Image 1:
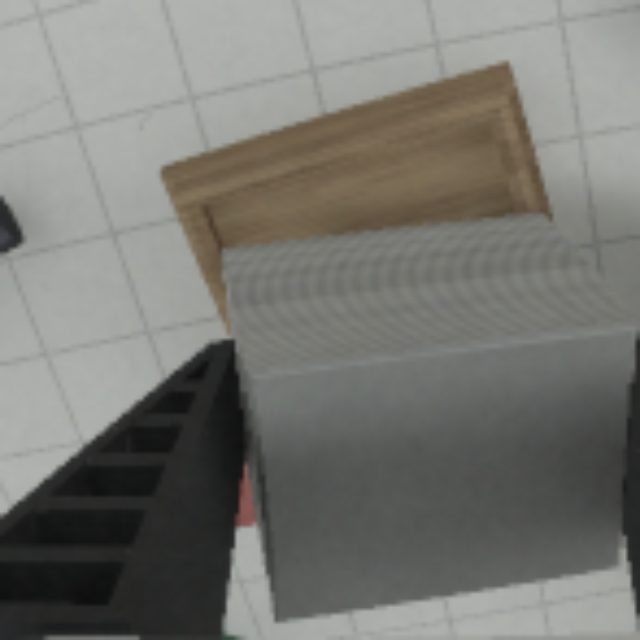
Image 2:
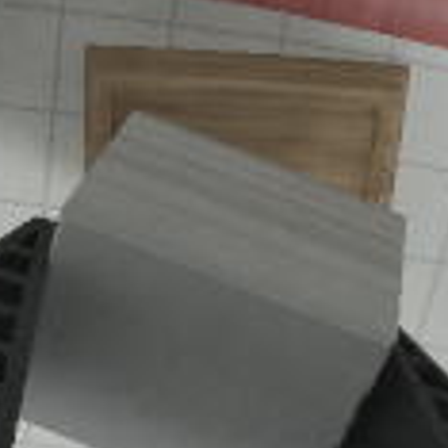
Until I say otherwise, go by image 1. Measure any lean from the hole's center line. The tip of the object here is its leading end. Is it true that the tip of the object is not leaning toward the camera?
Yes
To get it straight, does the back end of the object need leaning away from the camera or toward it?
Away from the camera
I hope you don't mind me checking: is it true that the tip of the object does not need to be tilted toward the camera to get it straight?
No
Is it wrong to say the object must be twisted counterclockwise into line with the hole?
No
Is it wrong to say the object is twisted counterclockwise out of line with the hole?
Yes
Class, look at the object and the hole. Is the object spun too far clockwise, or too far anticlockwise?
clockwise
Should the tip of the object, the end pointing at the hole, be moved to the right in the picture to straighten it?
Yes
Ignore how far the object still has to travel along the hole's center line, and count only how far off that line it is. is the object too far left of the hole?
no
